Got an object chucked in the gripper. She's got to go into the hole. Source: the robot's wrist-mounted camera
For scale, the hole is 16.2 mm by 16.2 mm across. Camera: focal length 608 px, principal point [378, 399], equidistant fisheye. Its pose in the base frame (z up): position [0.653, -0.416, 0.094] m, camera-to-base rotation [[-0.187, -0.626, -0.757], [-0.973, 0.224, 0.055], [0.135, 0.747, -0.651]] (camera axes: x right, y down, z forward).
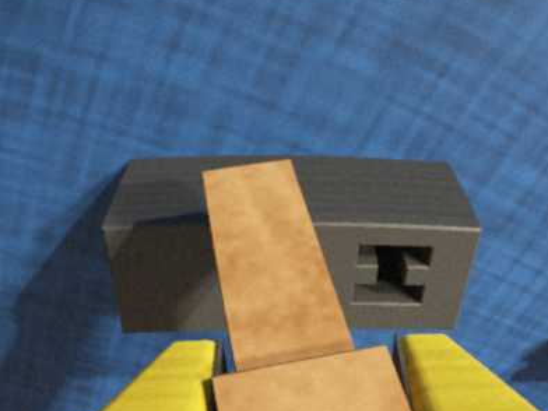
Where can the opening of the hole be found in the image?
[391, 276]

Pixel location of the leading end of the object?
[248, 197]

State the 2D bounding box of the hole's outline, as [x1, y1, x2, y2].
[352, 245, 430, 304]

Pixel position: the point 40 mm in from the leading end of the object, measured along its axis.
[290, 365]

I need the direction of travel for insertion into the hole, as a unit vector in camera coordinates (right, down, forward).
[-0.13, -0.75, 0.65]

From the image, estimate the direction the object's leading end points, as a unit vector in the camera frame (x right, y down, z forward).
[-0.29, -0.81, 0.50]

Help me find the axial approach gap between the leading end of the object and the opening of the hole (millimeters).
7.2 mm

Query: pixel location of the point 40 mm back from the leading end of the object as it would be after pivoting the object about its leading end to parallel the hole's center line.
[240, 343]

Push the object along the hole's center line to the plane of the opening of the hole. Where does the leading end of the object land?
[249, 179]

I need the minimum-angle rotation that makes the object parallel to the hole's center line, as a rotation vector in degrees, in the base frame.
[-7, 10, 0]

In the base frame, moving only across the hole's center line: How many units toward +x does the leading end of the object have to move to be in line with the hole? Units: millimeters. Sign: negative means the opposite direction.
-32.2

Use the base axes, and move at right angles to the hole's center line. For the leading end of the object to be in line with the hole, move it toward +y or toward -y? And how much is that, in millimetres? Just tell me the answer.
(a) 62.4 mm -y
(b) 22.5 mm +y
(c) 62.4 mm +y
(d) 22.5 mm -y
d

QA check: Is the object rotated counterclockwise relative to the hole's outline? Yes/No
Yes

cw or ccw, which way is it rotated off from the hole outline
ccw

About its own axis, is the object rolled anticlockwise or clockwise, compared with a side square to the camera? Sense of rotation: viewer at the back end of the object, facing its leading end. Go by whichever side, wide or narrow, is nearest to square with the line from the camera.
Clockwise

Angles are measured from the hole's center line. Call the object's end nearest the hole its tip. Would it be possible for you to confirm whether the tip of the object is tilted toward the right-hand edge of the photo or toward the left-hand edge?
It is tilted toward the left-hand edge.

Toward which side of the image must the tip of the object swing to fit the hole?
Right

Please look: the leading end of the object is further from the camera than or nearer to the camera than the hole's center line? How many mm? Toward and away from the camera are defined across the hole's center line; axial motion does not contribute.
Nearer, 28.8 mm

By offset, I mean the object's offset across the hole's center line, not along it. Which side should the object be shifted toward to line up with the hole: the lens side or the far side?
the far side

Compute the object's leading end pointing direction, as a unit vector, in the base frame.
[0.18, 0.12, -0.98]

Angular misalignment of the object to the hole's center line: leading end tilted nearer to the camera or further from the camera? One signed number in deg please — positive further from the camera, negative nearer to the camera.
-9

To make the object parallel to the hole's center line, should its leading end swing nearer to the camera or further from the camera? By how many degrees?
Further, 9 degrees

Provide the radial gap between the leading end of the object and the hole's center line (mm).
39.3 mm
